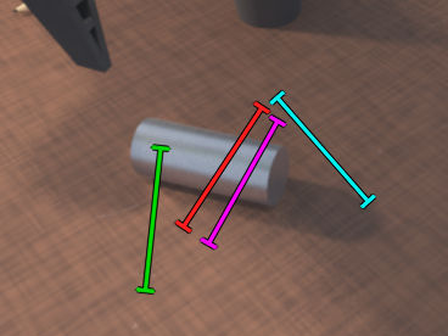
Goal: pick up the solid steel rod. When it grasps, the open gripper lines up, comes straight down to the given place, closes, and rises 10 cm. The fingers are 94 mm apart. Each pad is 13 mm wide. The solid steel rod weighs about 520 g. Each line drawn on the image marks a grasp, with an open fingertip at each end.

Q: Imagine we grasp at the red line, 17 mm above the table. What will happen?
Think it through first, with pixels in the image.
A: Open fingertips: (183, 226) and (261, 107)
Way in: clear.
The fingers overlap it by 16 mm from their tips.
Width at the pads: 33 mm
Once gripped, the pads press on it about 5° from head-on.
Weight: about 520 g
Center of mass: (211, 161), 8 mm horizontally from the middle of where it's gripped
The pads can hold that.
Answer: It's held firmly, and lifts cleanly.
